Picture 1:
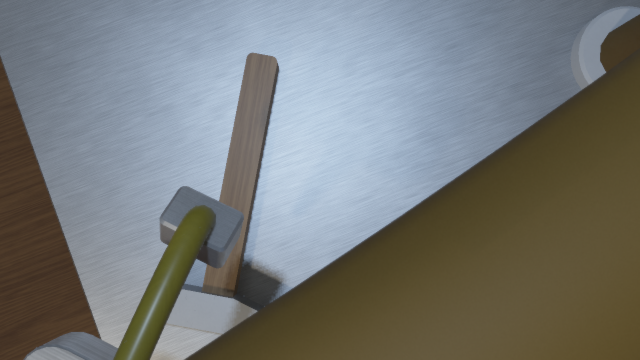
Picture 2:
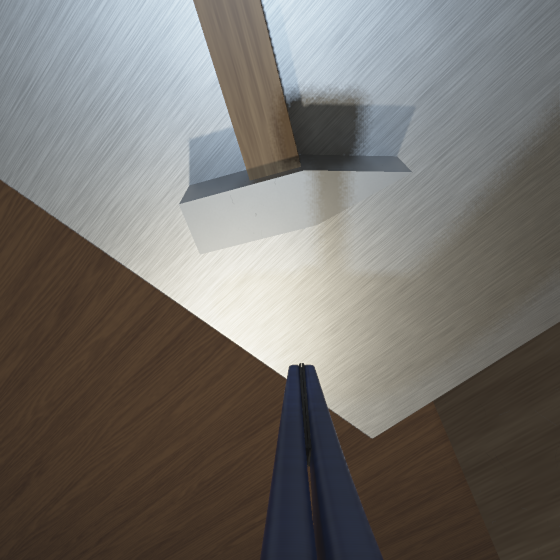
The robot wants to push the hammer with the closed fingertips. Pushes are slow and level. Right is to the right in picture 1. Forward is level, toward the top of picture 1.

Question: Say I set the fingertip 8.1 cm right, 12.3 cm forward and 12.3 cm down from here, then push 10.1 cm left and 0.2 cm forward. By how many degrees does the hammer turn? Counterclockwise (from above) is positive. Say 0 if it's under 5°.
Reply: 33
